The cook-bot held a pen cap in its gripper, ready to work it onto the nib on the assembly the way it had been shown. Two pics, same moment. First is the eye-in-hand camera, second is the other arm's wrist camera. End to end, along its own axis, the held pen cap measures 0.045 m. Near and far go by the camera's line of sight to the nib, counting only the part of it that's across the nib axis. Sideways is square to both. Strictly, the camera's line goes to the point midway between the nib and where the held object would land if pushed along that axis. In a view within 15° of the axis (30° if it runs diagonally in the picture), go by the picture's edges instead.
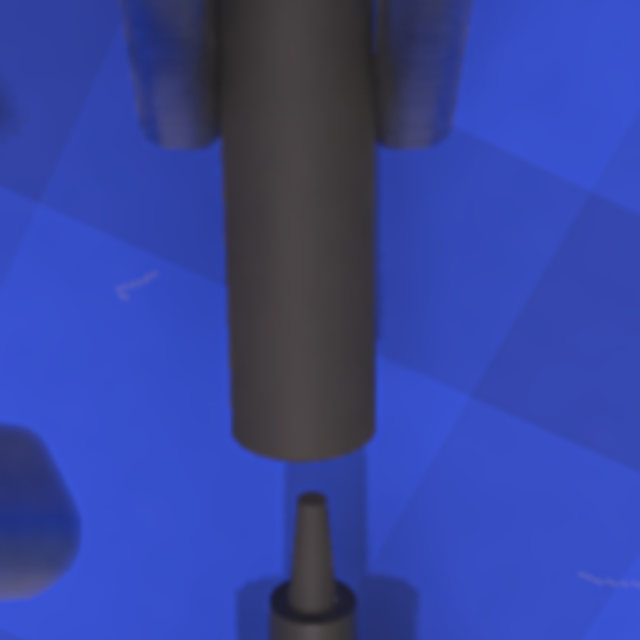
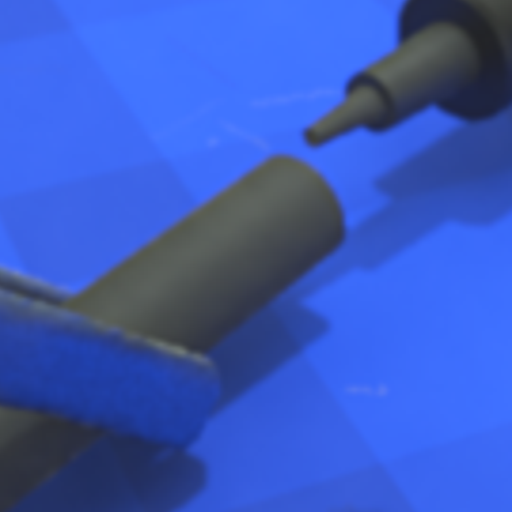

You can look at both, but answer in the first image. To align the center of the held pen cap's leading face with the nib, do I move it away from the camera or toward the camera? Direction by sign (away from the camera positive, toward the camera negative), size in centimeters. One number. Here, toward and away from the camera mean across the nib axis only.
-0.5
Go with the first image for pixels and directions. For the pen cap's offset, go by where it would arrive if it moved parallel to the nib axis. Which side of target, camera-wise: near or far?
Far.
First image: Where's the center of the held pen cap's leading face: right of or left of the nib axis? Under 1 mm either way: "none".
none
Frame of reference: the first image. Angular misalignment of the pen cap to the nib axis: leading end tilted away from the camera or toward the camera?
toward
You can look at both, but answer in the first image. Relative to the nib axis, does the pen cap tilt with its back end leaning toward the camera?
no
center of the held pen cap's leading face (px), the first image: [303, 433]
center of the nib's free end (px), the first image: [312, 499]
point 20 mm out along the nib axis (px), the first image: [309, 218]
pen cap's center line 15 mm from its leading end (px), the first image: [299, 224]
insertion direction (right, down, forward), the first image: [0.01, 0.92, 0.39]
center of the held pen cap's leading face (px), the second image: [303, 202]
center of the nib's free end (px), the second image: [311, 138]
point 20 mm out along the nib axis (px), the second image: [142, 238]
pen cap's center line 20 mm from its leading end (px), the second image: [138, 326]
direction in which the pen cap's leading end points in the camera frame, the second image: [0.63, -0.41, 0.66]
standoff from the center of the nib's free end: 0.2 cm
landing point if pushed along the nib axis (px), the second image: [319, 192]
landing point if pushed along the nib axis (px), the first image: [304, 459]
